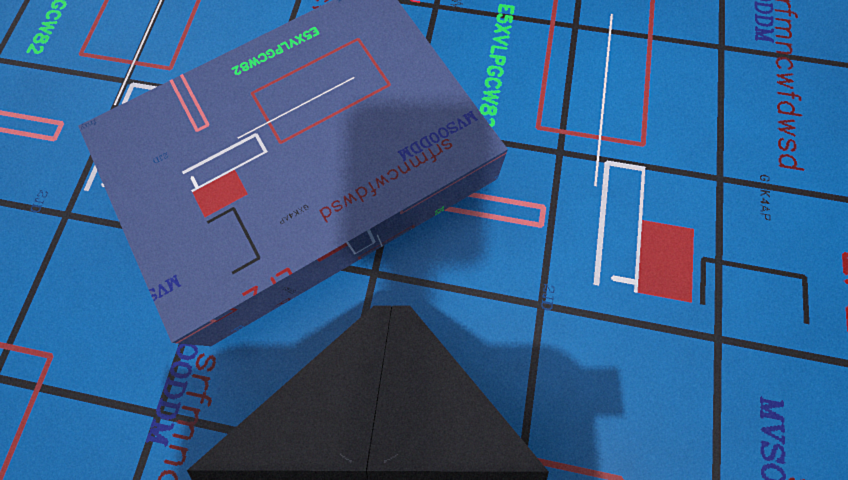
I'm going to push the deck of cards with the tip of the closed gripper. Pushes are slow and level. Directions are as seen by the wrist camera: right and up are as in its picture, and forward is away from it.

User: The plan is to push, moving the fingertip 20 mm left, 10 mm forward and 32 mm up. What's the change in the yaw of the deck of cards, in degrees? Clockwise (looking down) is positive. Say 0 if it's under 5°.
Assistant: 0

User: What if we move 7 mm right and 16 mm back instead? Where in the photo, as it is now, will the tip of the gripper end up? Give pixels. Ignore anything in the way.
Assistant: (418, 331)

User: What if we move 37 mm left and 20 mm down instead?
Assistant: (247, 399)
